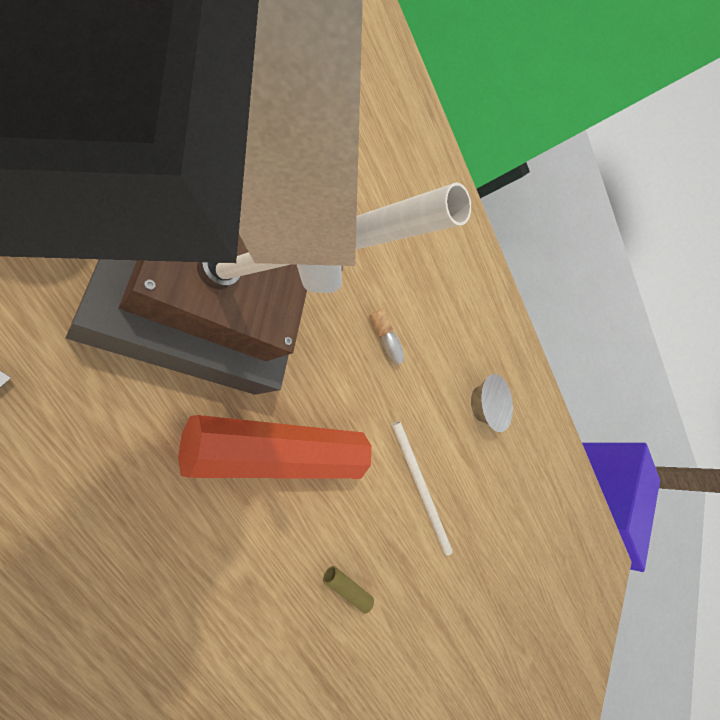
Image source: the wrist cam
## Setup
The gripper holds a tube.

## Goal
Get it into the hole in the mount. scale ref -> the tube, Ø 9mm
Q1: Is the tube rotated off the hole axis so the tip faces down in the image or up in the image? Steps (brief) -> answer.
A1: Tip at (224, 270)
50 mm back along its center line: (267, 258)
If it were straight, that would be at (272, 232)
The difference has a component of 25.5 px down in the image
At about 2.25 px/mm, that's 25.5 / 2.25 = 11.3 mm
Its rear end leans asin(11.3 / 50) = 13° that way, so its tip points up in the image
So: Up
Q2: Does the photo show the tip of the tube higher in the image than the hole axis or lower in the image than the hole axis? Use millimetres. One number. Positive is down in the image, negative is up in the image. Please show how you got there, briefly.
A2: Tip at (224, 270), hole at (222, 266)
Gap along the axis ≈ 4.8 mm
Pushed straight in, it lands at (220, 273)
Its miss has a component of 7.3 px down in the image
Scale that way ≈ 1.82 px/mm
Offset = 7.3 / 1.82 = 4.0 mm
So: 4.0
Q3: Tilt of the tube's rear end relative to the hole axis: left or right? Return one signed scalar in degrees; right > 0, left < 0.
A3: -1
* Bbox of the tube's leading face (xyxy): [215, 261, 233, 279]
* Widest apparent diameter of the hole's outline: 32 px
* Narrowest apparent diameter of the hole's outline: 26 px
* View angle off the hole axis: 30°
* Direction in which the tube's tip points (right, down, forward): [-0.63, -0.08, 0.77]
